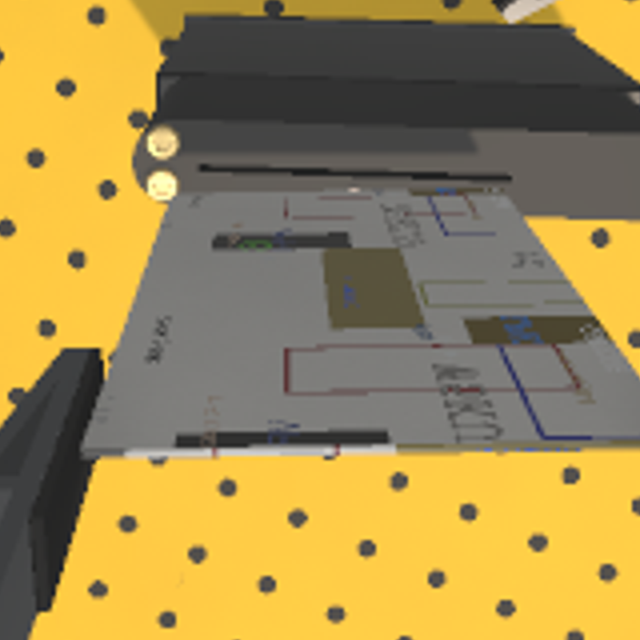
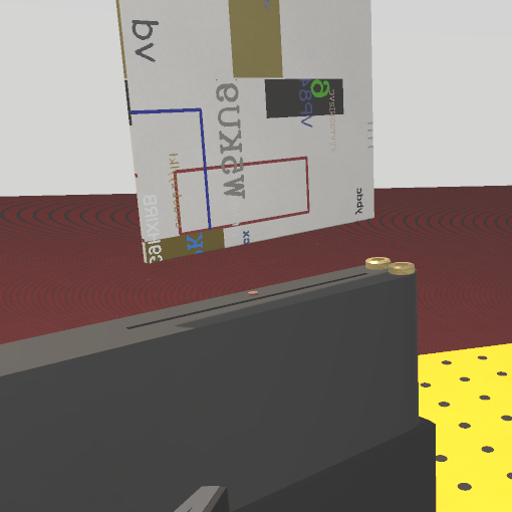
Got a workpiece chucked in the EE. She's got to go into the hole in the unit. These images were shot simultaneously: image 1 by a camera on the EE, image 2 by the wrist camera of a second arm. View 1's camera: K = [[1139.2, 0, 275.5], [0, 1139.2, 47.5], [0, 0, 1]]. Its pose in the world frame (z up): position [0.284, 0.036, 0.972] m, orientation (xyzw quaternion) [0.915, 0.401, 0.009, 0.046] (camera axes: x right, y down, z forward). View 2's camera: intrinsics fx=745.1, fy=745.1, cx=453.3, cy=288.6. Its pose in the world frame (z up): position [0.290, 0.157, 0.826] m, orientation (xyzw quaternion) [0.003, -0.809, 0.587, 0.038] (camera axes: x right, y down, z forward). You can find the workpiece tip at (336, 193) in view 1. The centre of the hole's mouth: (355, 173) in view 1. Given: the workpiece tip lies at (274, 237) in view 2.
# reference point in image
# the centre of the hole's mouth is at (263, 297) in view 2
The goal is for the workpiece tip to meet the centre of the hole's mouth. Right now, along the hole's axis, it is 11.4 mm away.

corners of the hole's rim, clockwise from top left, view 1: (204, 164), (506, 174), (506, 182), (204, 172)
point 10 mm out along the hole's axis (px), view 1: (357, 190)
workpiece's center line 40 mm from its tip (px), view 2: (263, 21)
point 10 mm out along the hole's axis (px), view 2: (259, 247)
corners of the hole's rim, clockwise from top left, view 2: (131, 326), (361, 273), (365, 274), (134, 328)
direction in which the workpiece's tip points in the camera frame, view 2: [-0.02, 0.96, 0.29]
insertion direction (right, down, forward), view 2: [0.00, 0.97, 0.25]
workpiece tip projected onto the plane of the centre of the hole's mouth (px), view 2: (278, 293)
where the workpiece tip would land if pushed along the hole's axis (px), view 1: (334, 173)

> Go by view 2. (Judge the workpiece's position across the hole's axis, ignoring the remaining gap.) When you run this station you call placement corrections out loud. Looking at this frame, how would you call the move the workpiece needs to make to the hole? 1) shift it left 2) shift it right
1

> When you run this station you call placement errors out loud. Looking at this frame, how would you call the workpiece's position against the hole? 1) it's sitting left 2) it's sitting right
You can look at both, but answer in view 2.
2

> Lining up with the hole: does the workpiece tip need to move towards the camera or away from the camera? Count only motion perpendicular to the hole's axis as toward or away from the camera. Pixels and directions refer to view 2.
towards

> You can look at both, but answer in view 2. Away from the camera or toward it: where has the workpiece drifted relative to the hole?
Away from it

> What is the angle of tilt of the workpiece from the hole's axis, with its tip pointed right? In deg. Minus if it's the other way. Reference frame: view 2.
0

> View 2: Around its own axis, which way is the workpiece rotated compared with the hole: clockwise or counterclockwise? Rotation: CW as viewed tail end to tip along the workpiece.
counterclockwise
